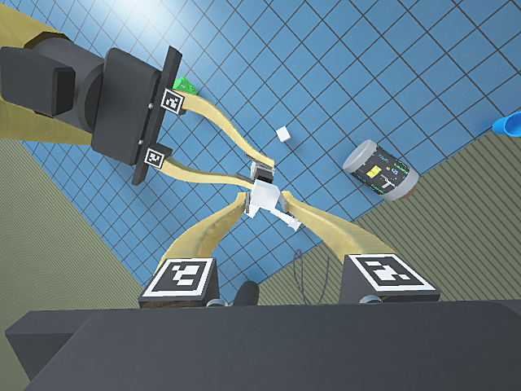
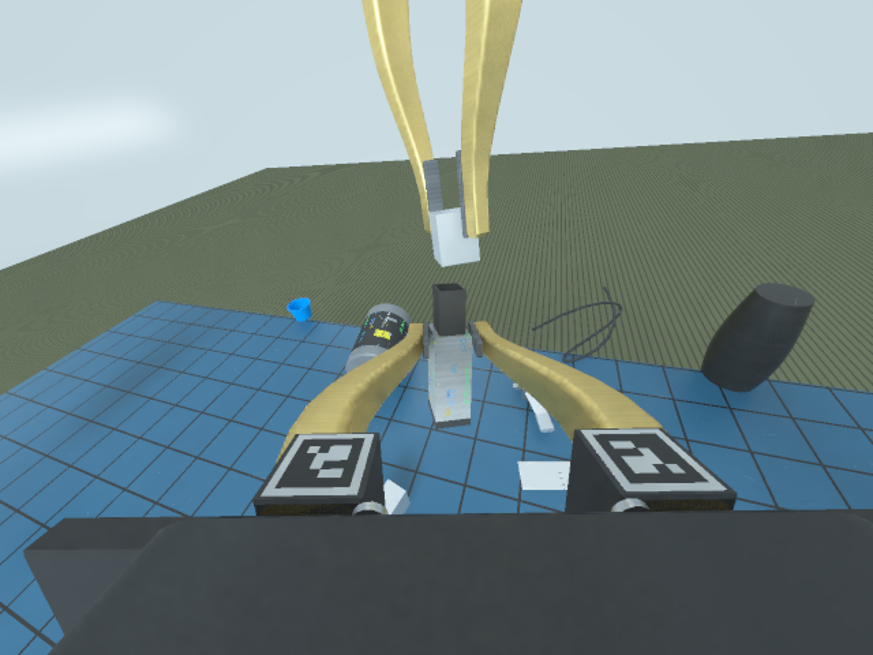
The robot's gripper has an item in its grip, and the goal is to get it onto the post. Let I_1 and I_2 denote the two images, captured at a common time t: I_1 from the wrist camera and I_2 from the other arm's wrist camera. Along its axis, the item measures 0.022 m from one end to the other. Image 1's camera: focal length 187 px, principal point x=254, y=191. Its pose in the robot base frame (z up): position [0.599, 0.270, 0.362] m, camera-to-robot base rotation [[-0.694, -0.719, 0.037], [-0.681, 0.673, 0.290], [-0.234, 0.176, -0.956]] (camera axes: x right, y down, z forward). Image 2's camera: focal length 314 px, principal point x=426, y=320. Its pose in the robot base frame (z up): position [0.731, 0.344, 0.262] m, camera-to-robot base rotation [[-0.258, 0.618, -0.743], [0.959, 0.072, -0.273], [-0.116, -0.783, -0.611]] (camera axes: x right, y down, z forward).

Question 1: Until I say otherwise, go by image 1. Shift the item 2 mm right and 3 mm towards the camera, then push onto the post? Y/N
No. Swing the item's back end 7.6° away from the camera, pivoting on its leading end. Then make that move, and slide it straight on.

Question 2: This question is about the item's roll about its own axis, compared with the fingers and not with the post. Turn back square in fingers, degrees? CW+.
-20.6°

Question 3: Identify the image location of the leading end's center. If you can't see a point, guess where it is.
x=263, y=190

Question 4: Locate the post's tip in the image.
x=263, y=182

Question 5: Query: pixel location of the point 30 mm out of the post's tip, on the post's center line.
x=265, y=195

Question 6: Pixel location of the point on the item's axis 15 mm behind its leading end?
x=264, y=195

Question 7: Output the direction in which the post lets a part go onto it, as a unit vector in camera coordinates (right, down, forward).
[-0.01, -0.41, 0.91]

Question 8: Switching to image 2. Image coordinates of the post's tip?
x=448, y=287

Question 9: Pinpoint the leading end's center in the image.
x=455, y=259

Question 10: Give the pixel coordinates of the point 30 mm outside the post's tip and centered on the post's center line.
x=448, y=222

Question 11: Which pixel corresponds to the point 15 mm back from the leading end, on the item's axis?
x=452, y=227

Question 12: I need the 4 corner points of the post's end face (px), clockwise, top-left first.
x=432, y=284, x=457, y=282, x=466, y=290, x=438, y=291

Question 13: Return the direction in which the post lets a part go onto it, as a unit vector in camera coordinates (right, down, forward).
[0.02, 0.95, 0.33]

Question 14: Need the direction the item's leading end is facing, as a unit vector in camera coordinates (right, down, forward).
[0.14, 0.91, 0.39]

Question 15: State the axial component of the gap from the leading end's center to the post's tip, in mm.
13

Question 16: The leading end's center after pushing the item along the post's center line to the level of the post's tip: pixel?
x=455, y=286

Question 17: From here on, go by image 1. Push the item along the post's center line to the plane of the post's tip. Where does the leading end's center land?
x=262, y=185

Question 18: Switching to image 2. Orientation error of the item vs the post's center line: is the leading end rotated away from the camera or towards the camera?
away

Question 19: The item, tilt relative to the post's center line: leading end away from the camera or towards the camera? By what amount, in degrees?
4.4° away
